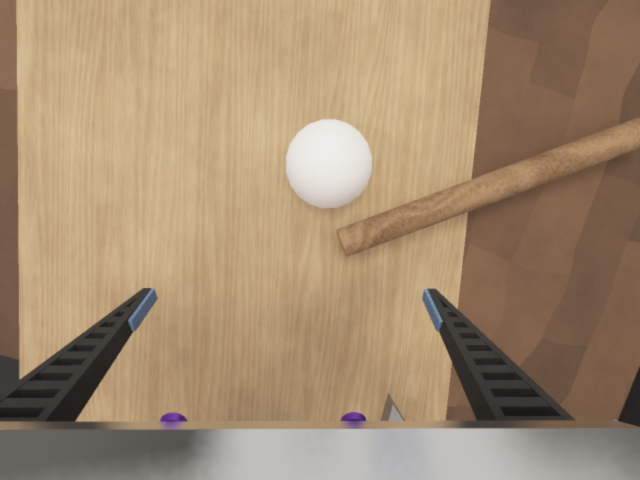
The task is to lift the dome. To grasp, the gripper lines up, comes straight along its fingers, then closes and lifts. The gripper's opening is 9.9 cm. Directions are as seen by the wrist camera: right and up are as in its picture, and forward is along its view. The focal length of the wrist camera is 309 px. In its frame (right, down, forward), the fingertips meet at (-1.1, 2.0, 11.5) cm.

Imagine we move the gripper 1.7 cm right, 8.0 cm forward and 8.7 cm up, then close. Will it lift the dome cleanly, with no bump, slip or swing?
No
